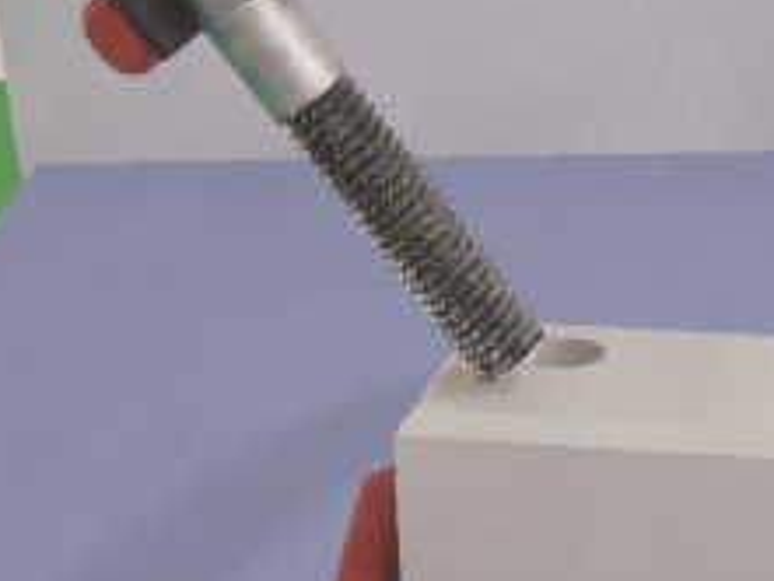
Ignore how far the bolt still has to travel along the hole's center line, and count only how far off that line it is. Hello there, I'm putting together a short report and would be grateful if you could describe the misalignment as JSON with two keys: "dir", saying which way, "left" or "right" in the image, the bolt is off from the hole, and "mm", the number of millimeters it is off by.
{"dir": "left", "mm": 3.2}
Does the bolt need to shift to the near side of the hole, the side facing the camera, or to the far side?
far
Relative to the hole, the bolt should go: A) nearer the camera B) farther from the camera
B
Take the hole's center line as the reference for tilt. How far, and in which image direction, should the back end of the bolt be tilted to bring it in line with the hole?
35° to the right
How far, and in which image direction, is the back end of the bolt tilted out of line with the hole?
35° to the left
